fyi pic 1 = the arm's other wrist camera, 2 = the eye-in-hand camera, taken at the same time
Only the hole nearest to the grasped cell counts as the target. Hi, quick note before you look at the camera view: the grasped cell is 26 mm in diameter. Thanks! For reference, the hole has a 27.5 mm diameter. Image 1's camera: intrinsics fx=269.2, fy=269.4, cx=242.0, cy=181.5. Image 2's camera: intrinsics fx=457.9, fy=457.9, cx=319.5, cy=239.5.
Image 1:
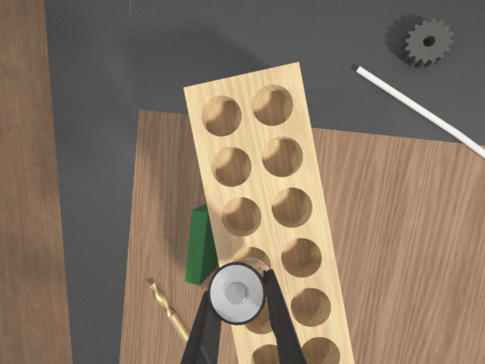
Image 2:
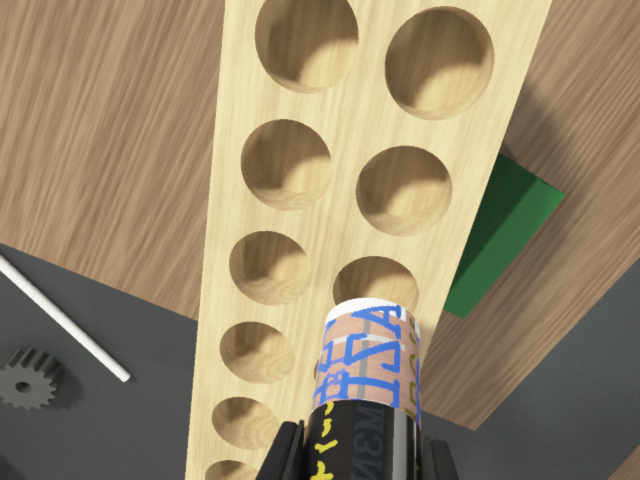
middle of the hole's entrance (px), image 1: (251, 266)
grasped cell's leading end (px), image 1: (251, 279)
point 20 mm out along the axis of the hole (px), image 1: (249, 278)
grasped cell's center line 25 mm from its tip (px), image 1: (244, 285)
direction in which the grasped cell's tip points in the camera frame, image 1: [0.16, 0.23, 0.96]
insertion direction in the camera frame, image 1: [0.06, -0.05, 1.00]
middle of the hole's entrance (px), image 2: (375, 294)
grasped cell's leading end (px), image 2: (371, 328)
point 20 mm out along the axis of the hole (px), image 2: (372, 330)
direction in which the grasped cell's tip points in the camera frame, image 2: [0.15, -0.65, 0.74]
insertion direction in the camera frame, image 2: [0.14, -0.40, 0.90]
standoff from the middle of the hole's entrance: 20.4 mm
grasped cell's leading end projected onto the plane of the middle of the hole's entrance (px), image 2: (374, 291)
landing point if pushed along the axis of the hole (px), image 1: (252, 267)
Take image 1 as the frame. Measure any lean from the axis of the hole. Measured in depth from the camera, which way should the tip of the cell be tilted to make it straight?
Toward the camera
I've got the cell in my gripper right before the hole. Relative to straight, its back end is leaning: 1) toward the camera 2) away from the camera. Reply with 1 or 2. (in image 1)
1
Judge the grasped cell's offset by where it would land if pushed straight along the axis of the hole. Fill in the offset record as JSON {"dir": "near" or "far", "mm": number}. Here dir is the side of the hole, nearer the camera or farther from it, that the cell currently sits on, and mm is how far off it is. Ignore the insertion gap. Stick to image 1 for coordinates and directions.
{"dir": "far", "mm": 0.8}
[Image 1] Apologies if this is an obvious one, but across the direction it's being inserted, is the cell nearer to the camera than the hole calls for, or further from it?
further
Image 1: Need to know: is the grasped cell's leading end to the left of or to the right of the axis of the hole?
right
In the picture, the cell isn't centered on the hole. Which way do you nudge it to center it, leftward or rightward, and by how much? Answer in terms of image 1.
Leftward, 0.8 mm
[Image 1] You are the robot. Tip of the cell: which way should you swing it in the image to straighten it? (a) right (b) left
b
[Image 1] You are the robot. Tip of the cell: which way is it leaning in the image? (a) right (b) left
a
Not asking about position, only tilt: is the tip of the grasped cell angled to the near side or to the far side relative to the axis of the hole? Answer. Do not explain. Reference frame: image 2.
near side
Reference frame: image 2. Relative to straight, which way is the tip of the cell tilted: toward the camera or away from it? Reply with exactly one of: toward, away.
toward
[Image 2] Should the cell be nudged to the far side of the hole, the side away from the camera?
Yes
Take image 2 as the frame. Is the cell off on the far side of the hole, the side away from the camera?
No
